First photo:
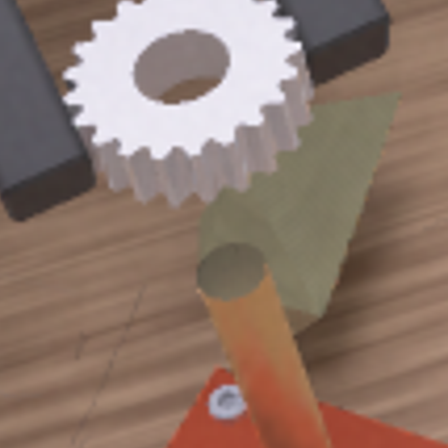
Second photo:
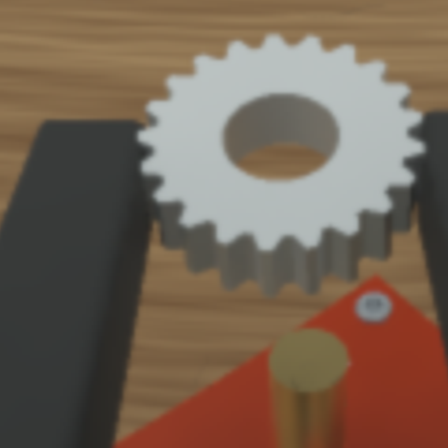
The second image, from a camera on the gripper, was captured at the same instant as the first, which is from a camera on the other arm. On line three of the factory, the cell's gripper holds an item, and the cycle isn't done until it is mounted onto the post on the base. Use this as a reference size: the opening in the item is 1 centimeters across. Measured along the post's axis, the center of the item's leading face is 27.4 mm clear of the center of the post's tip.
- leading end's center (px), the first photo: (197, 113)
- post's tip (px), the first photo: (231, 271)
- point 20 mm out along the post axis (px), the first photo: (188, 157)
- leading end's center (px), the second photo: (283, 186)
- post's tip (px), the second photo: (308, 359)
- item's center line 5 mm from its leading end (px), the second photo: (281, 151)
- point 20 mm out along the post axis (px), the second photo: (308, 248)
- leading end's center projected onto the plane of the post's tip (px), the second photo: (286, 346)
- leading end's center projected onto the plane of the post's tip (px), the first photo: (255, 273)
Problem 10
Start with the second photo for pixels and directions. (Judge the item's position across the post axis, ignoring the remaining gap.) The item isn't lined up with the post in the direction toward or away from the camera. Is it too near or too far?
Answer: Too far
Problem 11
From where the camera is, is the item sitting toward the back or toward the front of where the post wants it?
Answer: back
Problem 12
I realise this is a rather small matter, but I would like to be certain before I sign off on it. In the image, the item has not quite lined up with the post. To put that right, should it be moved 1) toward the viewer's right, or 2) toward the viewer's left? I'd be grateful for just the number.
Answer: 1
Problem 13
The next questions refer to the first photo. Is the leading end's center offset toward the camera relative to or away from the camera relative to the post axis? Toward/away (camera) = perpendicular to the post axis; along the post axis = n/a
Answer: toward
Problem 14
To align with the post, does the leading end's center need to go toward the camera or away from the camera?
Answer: away
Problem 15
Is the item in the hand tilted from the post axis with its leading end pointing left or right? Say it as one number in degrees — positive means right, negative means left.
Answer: -1
